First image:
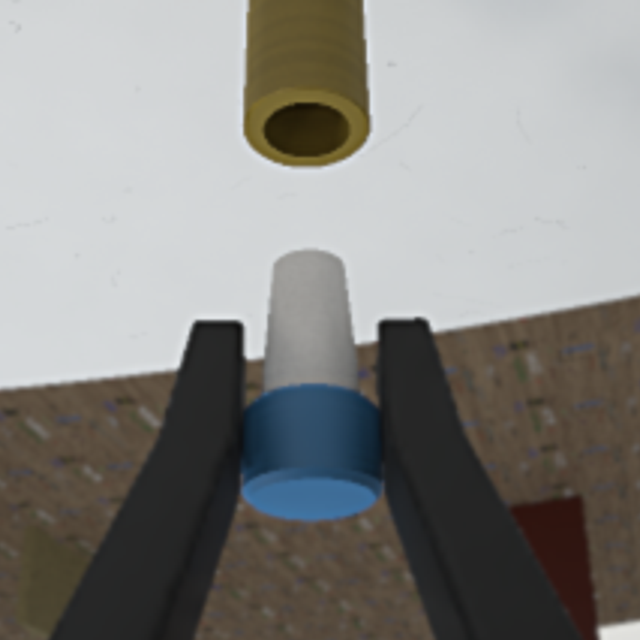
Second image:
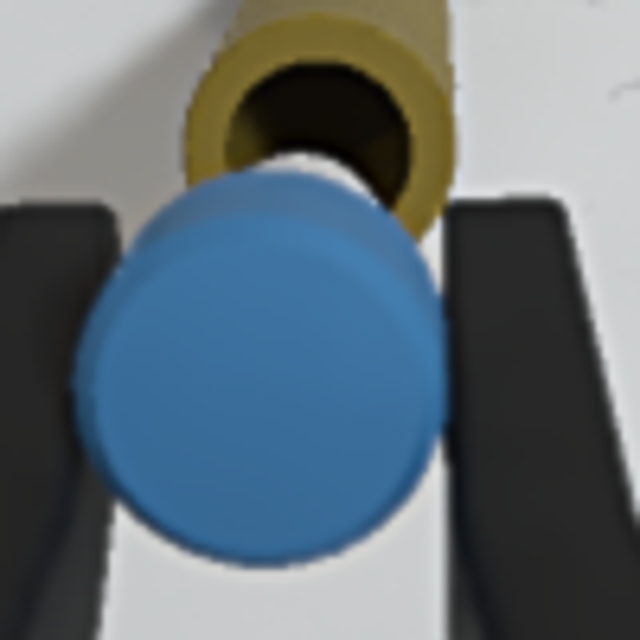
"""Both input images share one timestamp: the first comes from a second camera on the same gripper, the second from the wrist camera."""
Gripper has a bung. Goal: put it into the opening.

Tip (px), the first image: (308, 268)
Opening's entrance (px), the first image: (306, 130)
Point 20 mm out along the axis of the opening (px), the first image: (308, 249)
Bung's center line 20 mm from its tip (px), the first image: (311, 410)
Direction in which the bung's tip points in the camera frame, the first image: [-0.02, -0.74, 0.67]
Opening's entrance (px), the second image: (318, 152)
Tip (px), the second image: (299, 236)
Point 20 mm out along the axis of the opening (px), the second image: (303, 223)
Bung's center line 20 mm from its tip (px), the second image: (275, 331)
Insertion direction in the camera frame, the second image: [-0.01, -0.25, 0.97]
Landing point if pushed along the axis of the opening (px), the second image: (318, 153)
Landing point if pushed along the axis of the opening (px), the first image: (307, 130)

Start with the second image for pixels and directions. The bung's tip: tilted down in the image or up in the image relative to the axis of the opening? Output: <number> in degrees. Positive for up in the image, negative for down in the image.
-1
